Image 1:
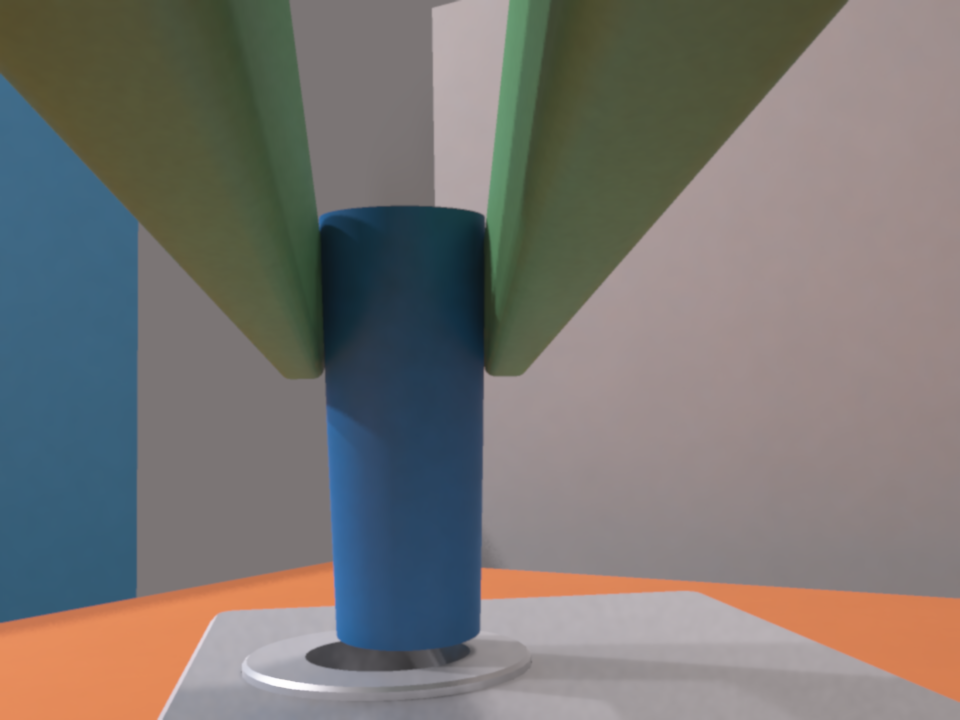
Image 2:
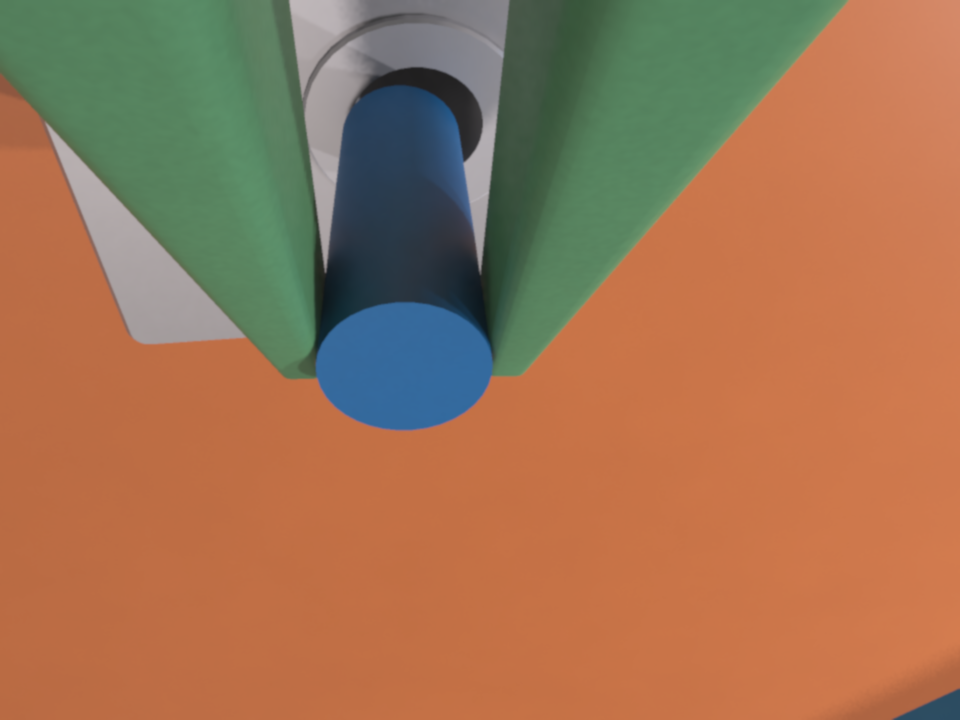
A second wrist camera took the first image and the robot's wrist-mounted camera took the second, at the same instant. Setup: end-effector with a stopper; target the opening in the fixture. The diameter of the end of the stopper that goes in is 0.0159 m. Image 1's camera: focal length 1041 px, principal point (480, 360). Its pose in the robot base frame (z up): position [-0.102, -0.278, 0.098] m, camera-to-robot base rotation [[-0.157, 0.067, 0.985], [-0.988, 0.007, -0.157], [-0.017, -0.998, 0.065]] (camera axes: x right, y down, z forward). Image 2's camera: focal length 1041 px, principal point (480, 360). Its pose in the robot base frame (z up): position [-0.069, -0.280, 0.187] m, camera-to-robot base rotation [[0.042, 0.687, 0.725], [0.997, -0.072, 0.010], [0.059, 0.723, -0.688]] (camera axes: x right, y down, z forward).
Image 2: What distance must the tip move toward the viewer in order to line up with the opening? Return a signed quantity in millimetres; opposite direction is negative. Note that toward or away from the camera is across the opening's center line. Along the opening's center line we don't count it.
+0.6
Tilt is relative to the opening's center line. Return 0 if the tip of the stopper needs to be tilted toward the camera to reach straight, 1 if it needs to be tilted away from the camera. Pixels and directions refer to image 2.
0
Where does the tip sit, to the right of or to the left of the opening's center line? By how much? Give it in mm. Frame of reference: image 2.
Left, 2.1 mm
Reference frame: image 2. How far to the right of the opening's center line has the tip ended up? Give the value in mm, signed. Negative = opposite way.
-2.1
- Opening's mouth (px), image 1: (388, 652)
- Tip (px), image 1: (408, 631)
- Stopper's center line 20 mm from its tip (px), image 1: (405, 434)
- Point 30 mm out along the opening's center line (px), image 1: (384, 355)
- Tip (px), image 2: (400, 138)
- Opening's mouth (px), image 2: (417, 125)
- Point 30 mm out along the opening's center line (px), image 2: (422, 286)
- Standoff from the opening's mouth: 1.9 mm
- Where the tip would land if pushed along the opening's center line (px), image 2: (400, 129)
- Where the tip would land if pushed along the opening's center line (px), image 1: (409, 650)
